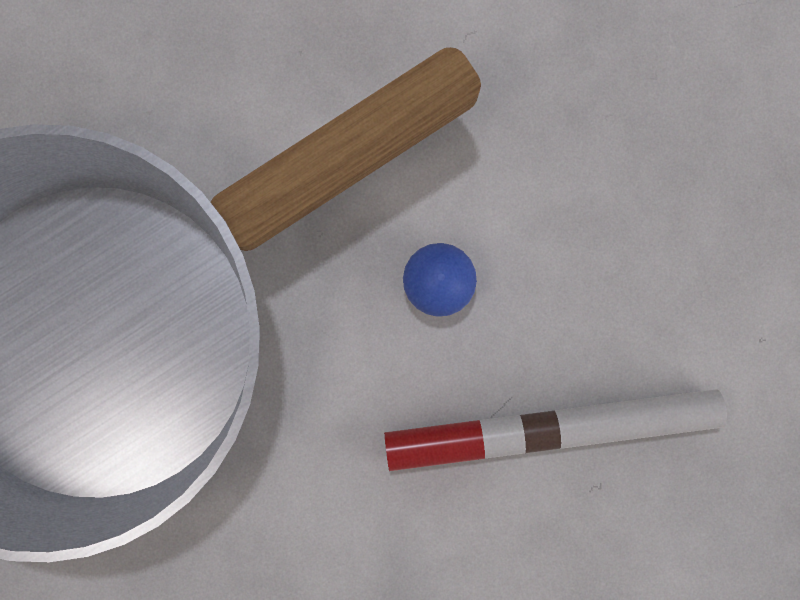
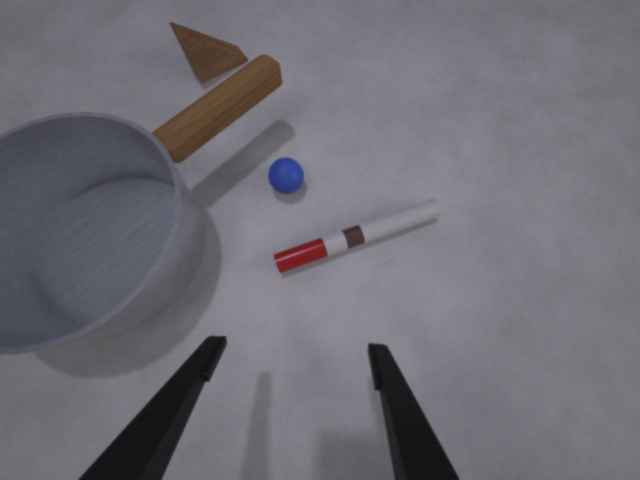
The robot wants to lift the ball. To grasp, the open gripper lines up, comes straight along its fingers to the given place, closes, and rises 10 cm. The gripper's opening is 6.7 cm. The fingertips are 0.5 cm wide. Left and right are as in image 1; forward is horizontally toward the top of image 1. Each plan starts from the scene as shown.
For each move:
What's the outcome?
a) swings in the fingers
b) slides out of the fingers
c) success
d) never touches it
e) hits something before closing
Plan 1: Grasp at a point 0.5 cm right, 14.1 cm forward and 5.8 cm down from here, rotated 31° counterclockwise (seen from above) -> b
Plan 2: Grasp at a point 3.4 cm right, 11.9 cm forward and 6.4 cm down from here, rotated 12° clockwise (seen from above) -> e
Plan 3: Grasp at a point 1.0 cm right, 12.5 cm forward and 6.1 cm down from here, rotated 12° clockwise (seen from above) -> e
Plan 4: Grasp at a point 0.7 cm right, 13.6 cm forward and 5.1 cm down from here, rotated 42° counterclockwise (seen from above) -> b
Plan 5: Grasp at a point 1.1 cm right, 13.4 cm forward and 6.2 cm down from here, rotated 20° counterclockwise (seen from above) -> c
